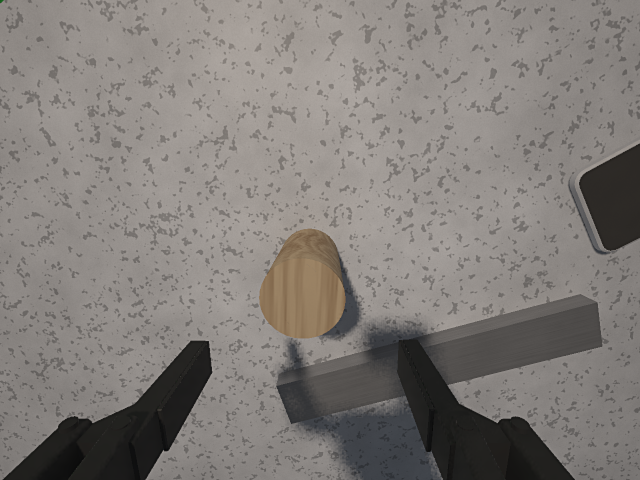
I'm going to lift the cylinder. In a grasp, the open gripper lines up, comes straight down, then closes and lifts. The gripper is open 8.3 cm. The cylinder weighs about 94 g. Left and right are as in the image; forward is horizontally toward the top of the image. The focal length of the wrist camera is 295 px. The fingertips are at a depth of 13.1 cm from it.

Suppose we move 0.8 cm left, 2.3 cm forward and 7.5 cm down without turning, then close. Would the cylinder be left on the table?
No

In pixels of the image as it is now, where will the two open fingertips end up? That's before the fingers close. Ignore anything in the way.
(237, 259) and (360, 258)
